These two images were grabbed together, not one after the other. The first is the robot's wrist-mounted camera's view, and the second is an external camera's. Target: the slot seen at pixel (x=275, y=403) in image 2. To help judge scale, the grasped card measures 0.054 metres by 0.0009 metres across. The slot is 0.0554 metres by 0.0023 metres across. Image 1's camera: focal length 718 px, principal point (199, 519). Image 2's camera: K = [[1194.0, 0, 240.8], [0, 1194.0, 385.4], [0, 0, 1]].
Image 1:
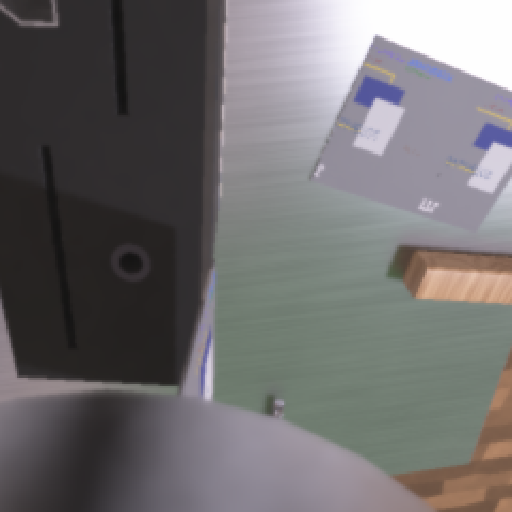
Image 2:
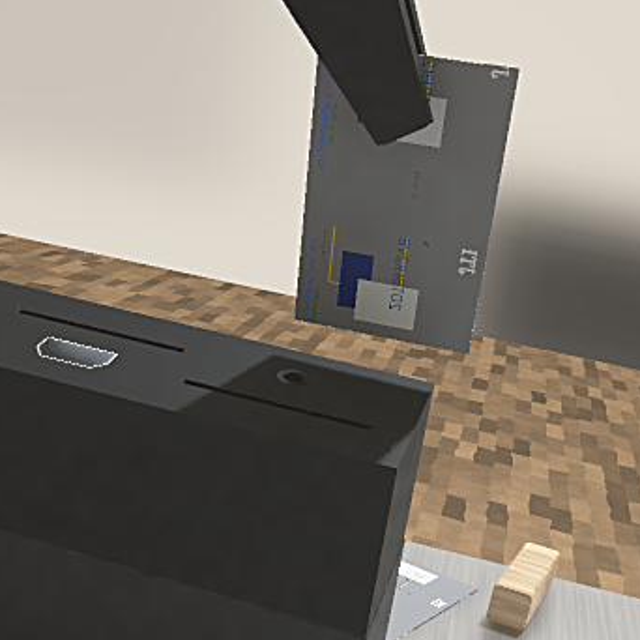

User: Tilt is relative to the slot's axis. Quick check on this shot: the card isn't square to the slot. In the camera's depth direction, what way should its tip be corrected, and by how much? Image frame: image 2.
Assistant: Toward the camera, 4°
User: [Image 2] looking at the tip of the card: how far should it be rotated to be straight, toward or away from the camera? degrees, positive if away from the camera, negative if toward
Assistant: -4°
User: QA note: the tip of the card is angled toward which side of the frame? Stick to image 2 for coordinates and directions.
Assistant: Right
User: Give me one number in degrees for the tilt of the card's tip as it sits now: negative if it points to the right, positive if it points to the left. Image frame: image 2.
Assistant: -2°
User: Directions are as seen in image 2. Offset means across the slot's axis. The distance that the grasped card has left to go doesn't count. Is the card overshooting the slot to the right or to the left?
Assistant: right
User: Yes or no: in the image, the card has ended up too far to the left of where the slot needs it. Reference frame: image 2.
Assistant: No
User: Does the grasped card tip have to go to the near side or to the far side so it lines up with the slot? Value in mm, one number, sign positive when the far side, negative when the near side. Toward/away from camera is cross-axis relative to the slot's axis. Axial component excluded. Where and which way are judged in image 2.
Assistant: -35.6
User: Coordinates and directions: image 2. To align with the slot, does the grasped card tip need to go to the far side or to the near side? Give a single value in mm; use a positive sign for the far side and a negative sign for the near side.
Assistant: -35.6
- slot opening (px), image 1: (60, 259)
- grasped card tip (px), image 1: (212, 353)
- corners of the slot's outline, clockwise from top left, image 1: (39, 146), (49, 146), (76, 349), (68, 348)
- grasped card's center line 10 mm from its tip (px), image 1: (207, 376)
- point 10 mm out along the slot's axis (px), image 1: (52, 280)
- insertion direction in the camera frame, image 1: [0.07, -0.76, 0.65]
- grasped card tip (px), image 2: (380, 336)
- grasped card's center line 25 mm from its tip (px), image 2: (390, 261)
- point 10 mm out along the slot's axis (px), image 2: (279, 372)
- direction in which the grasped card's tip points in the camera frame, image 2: [-0.05, 0.85, 0.52]
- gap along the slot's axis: 9.2 mm
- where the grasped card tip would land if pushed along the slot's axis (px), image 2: (375, 363)
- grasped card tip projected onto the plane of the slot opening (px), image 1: (214, 333)
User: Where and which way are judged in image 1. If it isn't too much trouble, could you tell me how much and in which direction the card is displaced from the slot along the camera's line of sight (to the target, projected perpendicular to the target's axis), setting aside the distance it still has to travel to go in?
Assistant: 10.3 mm away from the camera
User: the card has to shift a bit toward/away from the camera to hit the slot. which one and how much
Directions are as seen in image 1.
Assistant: toward, 10.3 mm
